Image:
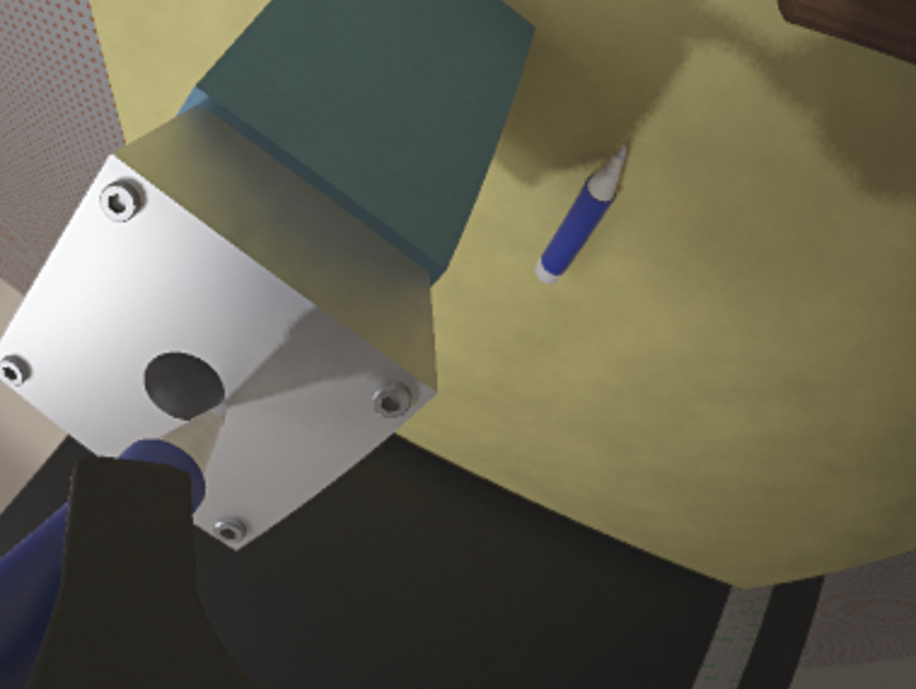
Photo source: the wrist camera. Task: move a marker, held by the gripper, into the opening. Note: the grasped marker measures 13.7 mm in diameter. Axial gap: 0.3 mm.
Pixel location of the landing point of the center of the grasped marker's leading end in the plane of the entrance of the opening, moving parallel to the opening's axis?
[225, 404]
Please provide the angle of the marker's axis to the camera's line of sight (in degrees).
35
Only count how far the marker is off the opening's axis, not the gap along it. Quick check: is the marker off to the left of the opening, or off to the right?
It's off to the right.
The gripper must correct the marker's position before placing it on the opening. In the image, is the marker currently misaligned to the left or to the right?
To the right
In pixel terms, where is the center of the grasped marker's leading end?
[224, 405]
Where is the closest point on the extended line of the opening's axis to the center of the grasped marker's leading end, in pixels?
[182, 388]
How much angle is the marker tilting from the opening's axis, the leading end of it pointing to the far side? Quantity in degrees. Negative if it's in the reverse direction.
5
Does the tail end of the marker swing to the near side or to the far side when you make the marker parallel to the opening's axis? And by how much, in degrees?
5° to the far side
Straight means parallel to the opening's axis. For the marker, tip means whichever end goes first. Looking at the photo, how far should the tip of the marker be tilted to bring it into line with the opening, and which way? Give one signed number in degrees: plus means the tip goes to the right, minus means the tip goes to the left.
-9°
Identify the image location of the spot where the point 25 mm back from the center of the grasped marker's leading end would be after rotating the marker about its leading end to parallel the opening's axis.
[177, 502]
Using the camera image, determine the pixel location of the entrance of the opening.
[183, 387]
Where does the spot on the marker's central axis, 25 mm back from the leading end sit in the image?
[160, 479]
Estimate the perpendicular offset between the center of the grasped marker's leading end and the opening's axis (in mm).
8.1
